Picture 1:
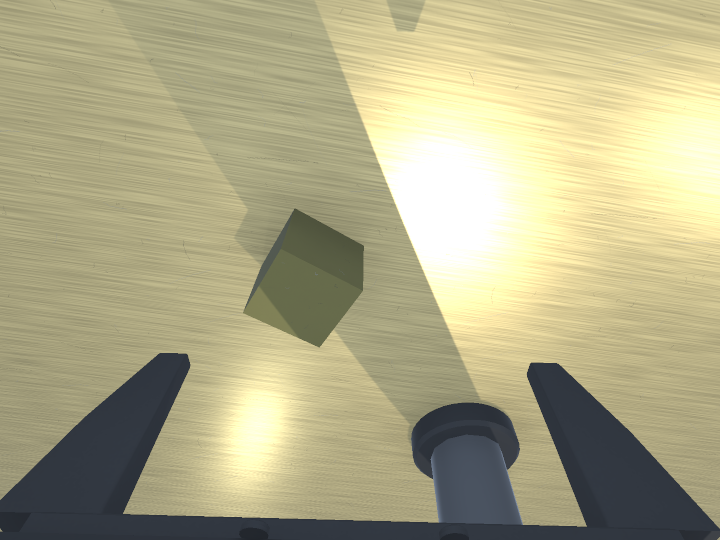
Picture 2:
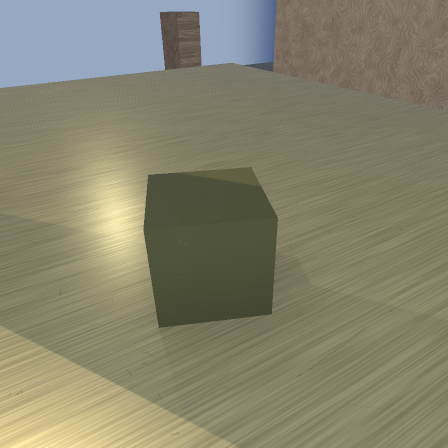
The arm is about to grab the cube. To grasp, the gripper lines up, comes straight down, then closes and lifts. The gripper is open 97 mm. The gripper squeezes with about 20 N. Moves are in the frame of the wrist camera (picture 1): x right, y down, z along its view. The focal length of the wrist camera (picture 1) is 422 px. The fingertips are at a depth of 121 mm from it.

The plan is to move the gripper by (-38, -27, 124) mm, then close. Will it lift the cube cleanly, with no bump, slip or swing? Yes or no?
Yes
